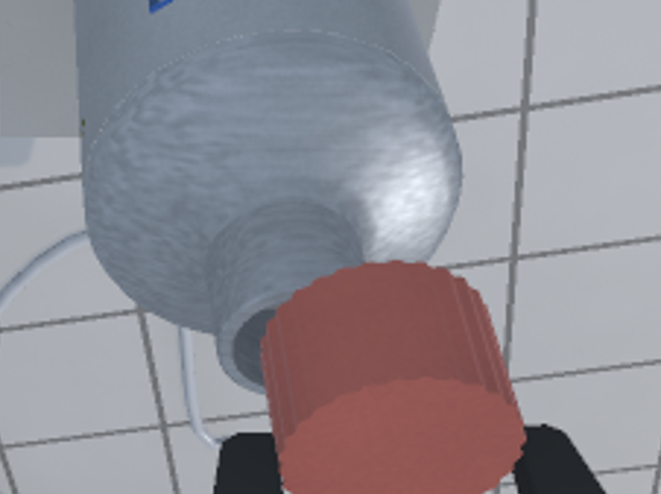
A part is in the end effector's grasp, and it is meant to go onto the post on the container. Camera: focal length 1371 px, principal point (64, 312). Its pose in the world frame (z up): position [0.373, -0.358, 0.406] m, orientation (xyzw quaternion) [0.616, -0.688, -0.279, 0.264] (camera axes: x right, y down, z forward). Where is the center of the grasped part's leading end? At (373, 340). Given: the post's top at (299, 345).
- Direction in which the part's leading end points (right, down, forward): [-0.02, -0.73, 0.68]
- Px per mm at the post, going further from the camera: 6.0
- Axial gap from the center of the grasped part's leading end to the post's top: 5 mm
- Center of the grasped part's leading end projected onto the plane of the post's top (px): (365, 308)
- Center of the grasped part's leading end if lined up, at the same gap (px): (305, 378)
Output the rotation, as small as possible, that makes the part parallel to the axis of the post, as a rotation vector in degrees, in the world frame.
[0, 2, 0]
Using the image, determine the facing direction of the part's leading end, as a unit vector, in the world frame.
[0.03, 0.00, -1.00]
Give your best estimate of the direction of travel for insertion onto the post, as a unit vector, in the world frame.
[0.00, 0.00, -1.00]
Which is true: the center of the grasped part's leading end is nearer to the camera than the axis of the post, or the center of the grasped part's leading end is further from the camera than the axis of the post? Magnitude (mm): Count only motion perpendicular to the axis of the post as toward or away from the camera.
Nearer, 4 mm
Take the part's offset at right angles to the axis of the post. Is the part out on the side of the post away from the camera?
No
